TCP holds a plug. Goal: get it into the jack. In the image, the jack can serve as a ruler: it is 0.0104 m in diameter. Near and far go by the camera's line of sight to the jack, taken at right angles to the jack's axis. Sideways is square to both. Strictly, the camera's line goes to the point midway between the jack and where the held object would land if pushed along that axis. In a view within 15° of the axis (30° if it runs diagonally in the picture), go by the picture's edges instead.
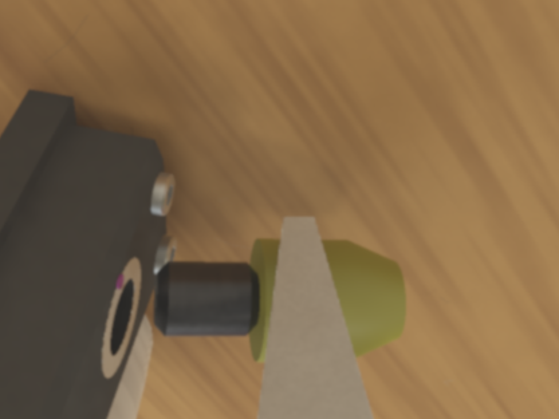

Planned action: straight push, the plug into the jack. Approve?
Not yet. Swing the plug's back end 11 degrees toward the bottom of the picture and 15 degrees nearer to the camera, pivoting on its tip. Shift the plug 3.2 mm toward the bottom of the picture and 4.2 mm further from the camera. Then slide it straight in.
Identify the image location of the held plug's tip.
(155, 298)
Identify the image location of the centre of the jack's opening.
(122, 316)
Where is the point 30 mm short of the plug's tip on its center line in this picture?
(367, 299)
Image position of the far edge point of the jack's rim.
(130, 317)
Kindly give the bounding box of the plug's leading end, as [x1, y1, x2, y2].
[153, 272, 157, 325]
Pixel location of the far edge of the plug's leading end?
(153, 299)
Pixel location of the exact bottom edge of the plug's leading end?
(154, 325)
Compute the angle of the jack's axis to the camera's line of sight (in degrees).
77 degrees
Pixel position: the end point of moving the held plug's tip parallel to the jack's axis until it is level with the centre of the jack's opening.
(121, 291)
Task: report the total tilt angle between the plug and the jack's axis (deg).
18 degrees
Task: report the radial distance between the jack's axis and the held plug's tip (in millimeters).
5.3 mm
